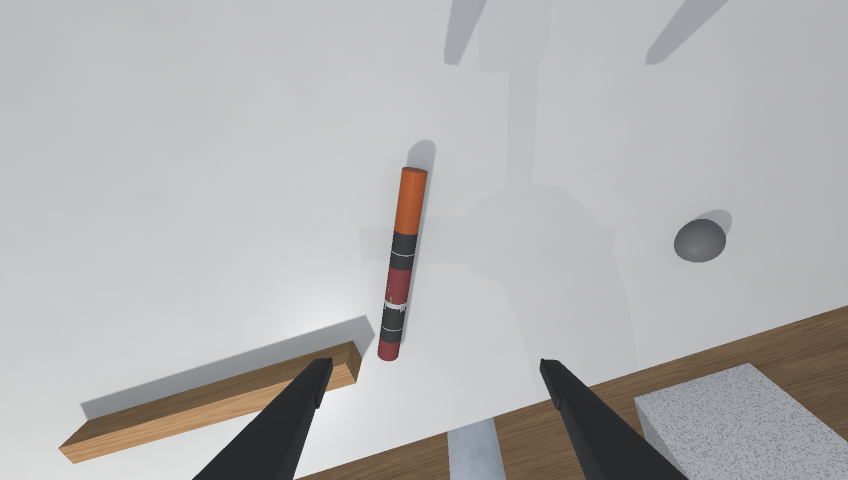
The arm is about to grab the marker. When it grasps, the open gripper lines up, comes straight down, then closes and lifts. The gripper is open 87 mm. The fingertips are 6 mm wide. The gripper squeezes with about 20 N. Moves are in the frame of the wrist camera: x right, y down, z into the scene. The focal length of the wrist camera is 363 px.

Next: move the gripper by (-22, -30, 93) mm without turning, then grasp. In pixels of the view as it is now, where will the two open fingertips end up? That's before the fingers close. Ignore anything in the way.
(335, 271) and (463, 272)

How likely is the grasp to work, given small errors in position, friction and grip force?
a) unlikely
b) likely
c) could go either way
c

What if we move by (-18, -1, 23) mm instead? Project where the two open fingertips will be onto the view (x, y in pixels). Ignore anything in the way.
(308, 345) and (487, 346)

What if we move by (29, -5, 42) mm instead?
(407, 326) and (569, 327)

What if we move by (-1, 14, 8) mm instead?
(335, 389) and (531, 390)

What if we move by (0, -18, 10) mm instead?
(338, 315) and (532, 316)

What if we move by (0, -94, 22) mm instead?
(344, 152) and (524, 152)

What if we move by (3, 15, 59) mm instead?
(362, 354) and (511, 355)

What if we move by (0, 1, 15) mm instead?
(341, 353) and (529, 354)
